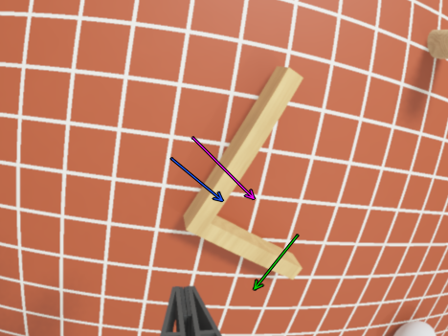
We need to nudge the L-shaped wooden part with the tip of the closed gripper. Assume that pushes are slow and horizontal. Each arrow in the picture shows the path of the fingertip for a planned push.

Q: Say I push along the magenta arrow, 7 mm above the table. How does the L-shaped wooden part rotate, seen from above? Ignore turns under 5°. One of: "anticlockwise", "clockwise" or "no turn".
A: no turn
